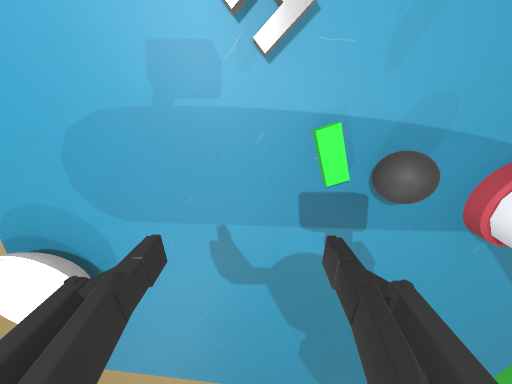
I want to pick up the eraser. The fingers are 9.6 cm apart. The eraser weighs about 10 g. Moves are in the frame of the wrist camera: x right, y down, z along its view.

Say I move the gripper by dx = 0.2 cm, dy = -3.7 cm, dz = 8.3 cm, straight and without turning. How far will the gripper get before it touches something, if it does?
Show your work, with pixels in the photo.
Path of the gripper's tip: [243, 249] to [250, 189]
Height above the table: 8.6 cm to -0.5 cm
After 8.6 cm, a finger hits the table at [301, 200].
Answer: About 8.6 cm
